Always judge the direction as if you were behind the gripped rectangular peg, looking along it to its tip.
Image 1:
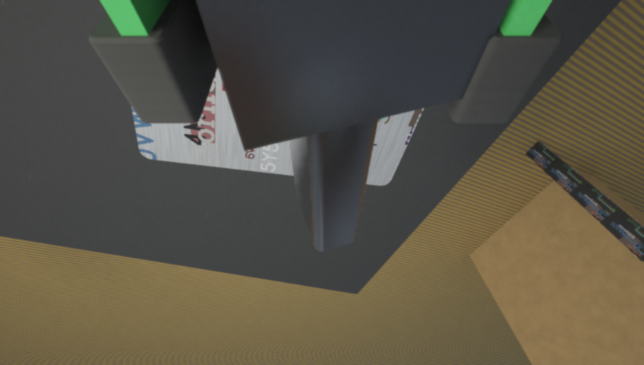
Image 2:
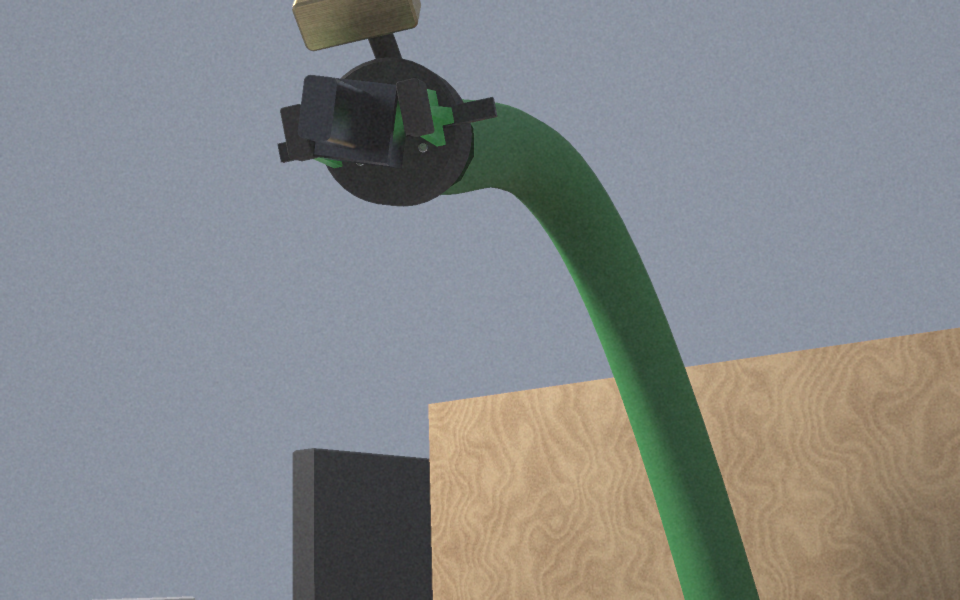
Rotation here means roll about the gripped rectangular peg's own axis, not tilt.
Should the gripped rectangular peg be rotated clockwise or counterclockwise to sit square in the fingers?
Clockwise
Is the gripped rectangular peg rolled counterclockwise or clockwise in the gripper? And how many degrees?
Counterclockwise, 19°
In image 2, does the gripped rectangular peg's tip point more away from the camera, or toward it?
Toward
